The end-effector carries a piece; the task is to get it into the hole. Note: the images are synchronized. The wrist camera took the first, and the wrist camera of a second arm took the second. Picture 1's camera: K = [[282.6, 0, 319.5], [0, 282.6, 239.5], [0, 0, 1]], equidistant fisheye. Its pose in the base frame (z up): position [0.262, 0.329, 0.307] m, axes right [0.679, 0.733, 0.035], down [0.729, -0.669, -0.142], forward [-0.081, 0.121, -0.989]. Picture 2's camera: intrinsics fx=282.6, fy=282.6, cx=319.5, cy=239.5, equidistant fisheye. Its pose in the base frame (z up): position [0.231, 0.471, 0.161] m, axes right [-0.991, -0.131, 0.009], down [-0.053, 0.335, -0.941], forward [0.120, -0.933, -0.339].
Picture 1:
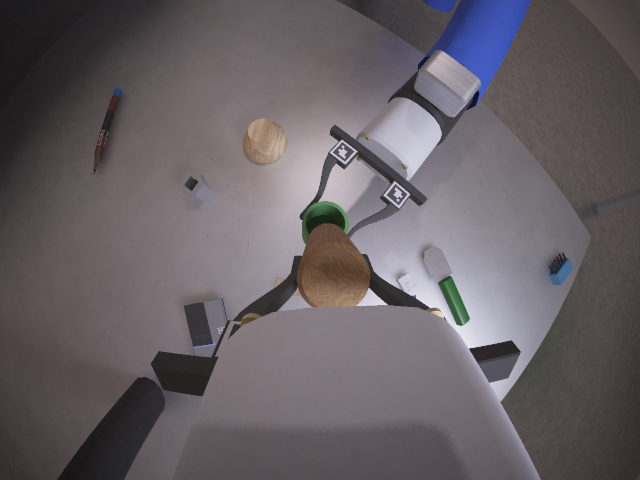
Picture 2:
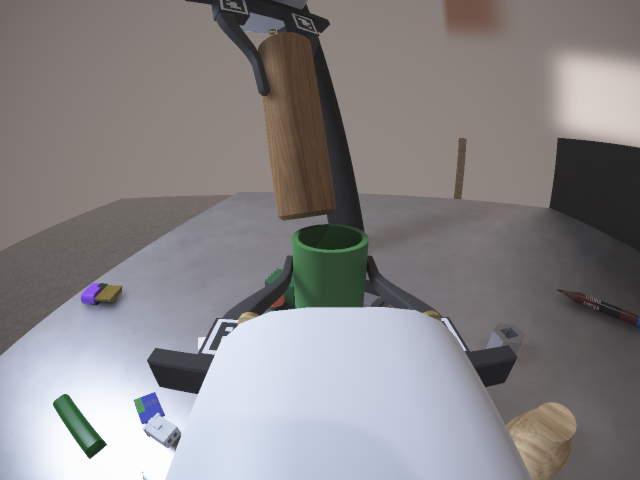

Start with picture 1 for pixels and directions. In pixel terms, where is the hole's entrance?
(325, 223)
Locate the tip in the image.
(327, 243)
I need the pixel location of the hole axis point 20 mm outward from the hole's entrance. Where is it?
(328, 216)
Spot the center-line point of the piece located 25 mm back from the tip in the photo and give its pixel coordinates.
(328, 249)
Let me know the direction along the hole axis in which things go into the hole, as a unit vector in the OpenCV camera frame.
[-0.07, 0.17, 0.98]
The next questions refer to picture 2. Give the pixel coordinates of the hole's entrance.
(330, 236)
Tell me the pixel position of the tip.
(307, 216)
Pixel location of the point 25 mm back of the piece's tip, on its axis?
(299, 160)
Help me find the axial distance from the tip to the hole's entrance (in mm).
5.2
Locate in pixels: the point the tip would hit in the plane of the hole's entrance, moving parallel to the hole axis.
(307, 228)
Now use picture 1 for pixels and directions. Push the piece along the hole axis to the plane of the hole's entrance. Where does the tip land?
(327, 244)
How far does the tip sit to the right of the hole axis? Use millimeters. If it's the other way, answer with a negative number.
0.9
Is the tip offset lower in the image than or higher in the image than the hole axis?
Lower
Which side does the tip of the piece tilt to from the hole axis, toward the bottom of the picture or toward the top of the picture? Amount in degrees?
17.5° up
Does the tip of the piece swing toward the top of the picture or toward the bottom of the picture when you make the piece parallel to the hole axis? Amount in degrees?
17.5° down
